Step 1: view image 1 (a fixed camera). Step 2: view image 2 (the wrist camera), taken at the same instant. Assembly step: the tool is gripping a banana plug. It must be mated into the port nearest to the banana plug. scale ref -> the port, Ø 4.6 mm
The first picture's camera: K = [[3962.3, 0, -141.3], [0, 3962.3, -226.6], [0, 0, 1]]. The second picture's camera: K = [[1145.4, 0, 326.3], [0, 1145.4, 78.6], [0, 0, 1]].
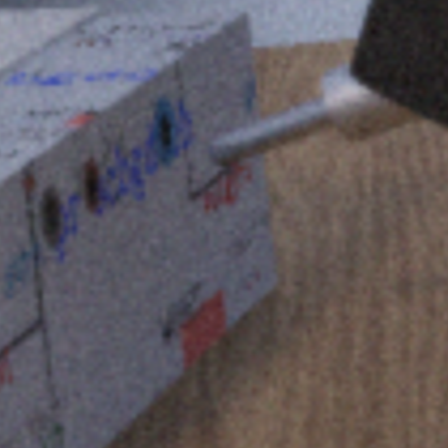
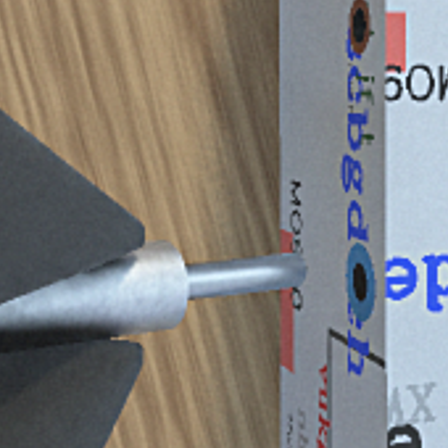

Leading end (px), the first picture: (213, 154)
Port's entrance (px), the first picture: (165, 131)
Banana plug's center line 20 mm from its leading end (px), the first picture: (355, 101)
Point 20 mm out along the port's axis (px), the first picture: (317, 126)
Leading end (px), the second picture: (299, 269)
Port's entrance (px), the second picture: (360, 282)
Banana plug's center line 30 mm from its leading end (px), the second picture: (61, 296)
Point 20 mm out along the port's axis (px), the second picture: (193, 294)
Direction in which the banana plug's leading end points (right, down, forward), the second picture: [0.79, 0.01, 0.61]
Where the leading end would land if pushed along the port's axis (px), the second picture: (351, 265)
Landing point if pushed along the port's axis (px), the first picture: (163, 155)
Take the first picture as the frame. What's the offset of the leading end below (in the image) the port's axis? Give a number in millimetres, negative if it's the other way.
3.0
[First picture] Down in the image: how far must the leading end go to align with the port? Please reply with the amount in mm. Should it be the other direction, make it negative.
-3.0
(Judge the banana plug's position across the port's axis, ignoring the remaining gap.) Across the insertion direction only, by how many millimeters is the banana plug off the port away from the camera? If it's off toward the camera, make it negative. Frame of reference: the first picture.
-0.9 mm
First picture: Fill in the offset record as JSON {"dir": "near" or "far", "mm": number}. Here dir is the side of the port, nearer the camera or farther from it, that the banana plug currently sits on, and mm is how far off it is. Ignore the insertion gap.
{"dir": "near", "mm": 0.9}
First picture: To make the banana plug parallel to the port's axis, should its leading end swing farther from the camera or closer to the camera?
Closer
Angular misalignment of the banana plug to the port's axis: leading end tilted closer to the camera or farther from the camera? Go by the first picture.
Farther
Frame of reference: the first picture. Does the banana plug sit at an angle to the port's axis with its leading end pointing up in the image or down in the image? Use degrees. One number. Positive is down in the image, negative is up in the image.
17
